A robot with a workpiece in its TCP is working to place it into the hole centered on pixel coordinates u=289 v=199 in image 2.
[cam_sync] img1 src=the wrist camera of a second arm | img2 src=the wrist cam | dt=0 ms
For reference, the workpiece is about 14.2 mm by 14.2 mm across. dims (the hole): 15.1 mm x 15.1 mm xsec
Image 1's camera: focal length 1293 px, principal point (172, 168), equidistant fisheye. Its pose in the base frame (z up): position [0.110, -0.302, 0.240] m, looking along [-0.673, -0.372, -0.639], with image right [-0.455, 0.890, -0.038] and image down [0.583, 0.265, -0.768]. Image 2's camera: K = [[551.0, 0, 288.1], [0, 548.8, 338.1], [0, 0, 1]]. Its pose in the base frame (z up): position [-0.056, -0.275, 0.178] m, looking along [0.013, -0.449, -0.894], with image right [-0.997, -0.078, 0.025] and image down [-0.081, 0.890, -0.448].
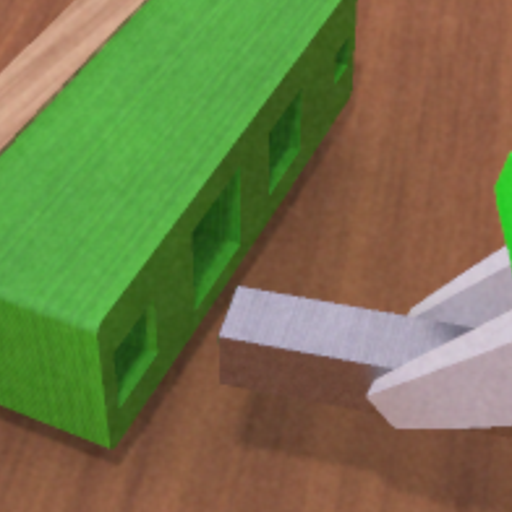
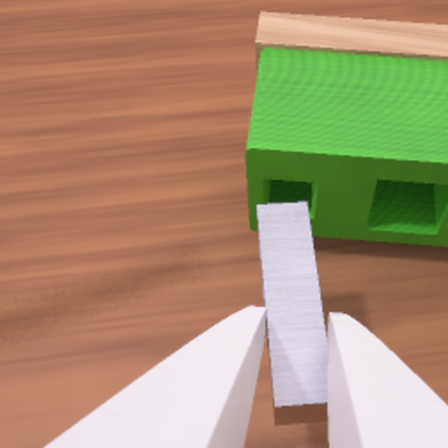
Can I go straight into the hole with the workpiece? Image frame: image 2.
Not yet. Tilt the workpiece's tail end 10° left, pivoting on its leading end. Shift the workpiece 1.9 mm right and 17.3 mm farther from the camera. Then slide it straight in.
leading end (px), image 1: (228, 335)
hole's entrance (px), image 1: (136, 353)
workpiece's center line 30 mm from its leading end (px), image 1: (375, 362)
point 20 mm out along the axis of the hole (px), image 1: (219, 383)
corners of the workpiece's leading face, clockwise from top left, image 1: (237, 286), (238, 334), (219, 383), (218, 336)
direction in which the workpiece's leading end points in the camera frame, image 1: [-0.95, -0.16, 0.25]
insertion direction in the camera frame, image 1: [-0.89, -0.27, 0.37]
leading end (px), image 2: (281, 219)
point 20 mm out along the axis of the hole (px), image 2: (284, 247)
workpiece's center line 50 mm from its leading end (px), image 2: (299, 375)
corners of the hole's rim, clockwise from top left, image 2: (267, 182), (313, 185), (310, 215), (267, 212)
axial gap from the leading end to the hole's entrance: 22.7 mm
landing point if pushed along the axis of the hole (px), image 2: (287, 161)
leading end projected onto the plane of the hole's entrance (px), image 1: (129, 301)
